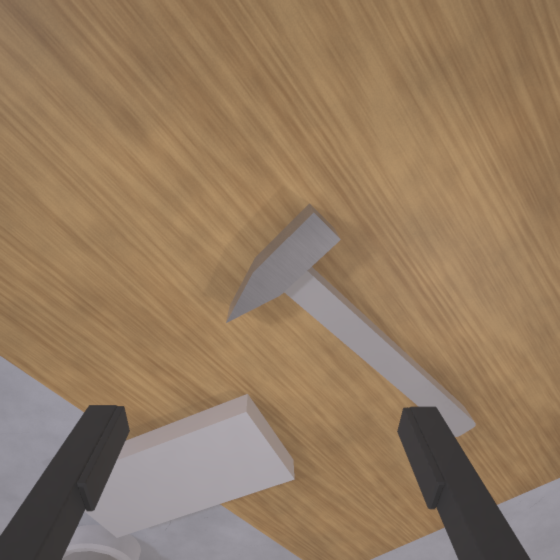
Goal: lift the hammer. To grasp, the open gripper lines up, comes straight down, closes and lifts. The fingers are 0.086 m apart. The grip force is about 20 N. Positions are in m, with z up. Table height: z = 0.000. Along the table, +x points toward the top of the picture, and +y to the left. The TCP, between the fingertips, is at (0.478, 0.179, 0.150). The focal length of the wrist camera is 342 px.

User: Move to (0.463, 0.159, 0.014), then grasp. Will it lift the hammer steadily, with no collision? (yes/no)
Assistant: yes

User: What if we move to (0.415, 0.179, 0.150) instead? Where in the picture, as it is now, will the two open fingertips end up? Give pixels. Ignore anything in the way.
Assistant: (158, 533) and (375, 531)

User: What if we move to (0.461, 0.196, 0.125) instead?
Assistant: (114, 398) and (329, 399)

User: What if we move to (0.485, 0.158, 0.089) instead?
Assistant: (217, 300) and (400, 303)
